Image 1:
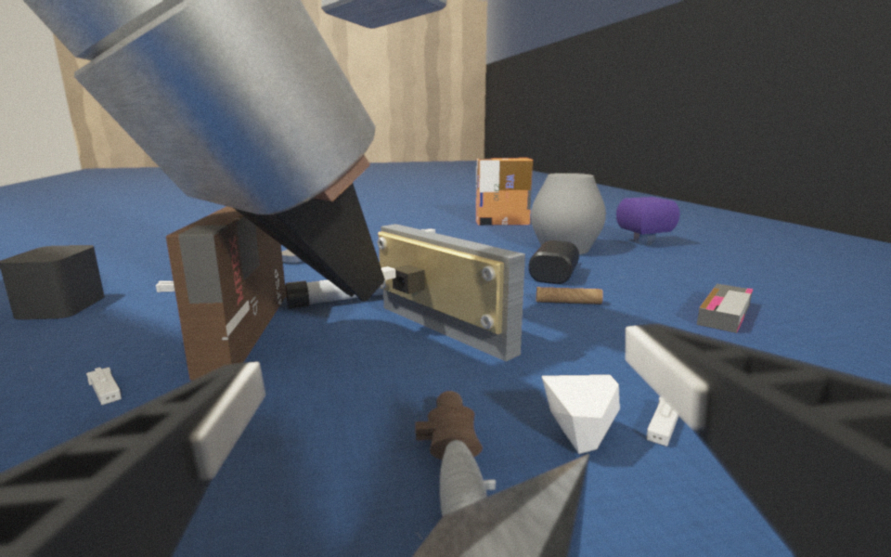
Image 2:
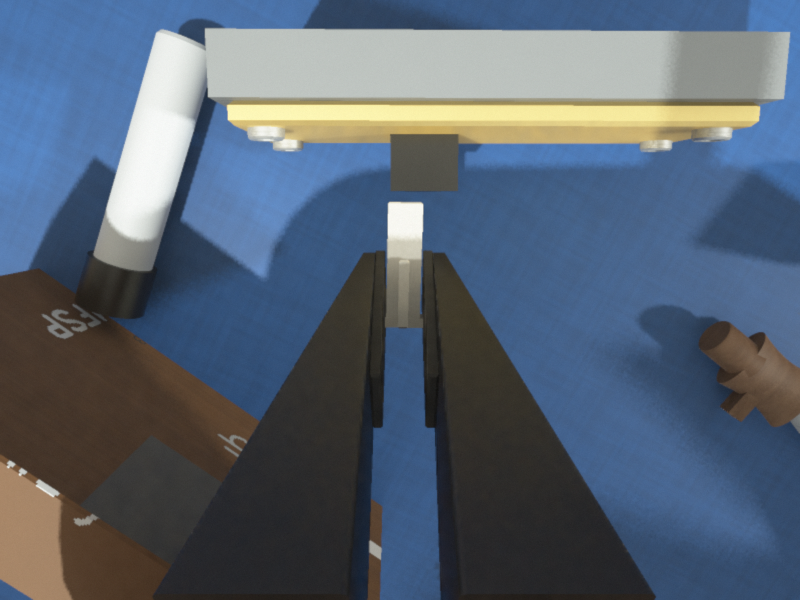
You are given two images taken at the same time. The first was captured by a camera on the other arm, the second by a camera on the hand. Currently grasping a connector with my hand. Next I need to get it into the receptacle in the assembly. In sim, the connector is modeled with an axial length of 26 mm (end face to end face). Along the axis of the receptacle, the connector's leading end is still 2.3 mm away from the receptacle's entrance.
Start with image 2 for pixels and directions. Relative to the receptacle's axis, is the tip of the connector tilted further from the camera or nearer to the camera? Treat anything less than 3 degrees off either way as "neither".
neither

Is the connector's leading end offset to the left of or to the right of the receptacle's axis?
left

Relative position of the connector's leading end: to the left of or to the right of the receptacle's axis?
left

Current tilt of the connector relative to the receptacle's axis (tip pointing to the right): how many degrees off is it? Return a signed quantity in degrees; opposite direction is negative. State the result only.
1.4

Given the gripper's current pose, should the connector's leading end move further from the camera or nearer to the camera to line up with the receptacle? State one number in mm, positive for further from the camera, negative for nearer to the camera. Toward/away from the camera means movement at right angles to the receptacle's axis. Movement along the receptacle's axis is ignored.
5.0

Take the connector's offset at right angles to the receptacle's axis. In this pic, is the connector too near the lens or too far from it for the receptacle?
Too near
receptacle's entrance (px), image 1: (400, 281)
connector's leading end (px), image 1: (392, 272)
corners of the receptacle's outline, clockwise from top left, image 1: (395, 275), (404, 278), (404, 287), (395, 284)
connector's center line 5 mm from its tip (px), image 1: (384, 273)
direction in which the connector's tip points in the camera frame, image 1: [0.75, -0.19, 0.63]
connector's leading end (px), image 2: (405, 202)
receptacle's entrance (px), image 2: (422, 191)
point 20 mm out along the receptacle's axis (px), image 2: (422, 283)
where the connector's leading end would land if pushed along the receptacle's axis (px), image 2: (405, 191)
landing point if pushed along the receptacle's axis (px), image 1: (395, 271)

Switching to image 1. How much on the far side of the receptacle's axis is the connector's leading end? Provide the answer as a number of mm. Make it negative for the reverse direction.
1.8

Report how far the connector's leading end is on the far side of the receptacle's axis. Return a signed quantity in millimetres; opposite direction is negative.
1.8
